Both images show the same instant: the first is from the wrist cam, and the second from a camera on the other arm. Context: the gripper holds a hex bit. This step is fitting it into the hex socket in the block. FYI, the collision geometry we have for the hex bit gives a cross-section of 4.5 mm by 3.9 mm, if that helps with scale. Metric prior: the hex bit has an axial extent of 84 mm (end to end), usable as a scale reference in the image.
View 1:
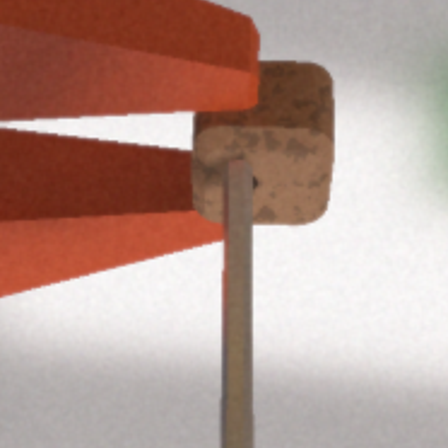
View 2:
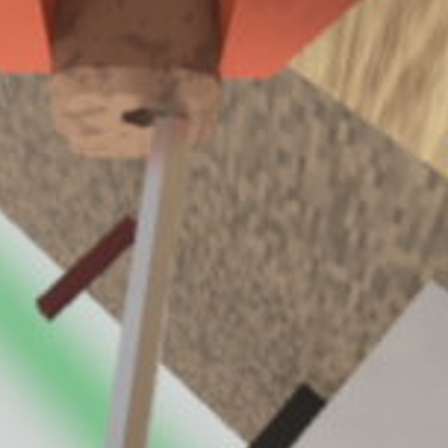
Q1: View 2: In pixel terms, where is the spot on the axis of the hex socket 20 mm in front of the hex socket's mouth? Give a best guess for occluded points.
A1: (139, 298)
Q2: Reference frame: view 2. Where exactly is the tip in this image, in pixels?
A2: (173, 121)
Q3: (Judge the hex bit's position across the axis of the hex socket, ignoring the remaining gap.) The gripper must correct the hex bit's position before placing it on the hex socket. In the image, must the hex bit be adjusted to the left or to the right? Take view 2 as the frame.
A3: To the left
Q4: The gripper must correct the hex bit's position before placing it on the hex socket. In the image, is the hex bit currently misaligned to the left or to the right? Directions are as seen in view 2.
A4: To the right
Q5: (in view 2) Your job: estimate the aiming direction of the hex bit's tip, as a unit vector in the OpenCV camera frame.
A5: [0.13, -0.87, 0.47]
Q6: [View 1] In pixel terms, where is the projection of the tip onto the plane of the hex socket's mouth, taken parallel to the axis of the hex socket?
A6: (238, 165)
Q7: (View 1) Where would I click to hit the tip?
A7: (238, 168)
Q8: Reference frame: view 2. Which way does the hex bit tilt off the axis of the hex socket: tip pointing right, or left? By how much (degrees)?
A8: 7° right
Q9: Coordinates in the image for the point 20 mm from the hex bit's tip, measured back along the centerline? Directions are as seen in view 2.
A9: (147, 303)
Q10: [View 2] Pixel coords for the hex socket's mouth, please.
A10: (143, 117)
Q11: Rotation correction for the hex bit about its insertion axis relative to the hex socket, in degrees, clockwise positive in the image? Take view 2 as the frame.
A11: +8
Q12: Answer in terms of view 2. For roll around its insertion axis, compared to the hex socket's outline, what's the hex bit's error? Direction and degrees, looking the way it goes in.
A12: Counterclockwise 8°
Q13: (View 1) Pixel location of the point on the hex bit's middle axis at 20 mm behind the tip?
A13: (237, 285)
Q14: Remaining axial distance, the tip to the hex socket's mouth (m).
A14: 0.0006 m
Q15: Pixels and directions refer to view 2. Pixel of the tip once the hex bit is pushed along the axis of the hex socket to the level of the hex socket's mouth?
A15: (173, 116)
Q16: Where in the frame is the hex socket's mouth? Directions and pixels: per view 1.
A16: (241, 183)
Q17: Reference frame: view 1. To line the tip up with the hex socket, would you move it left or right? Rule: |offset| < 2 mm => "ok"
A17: ok
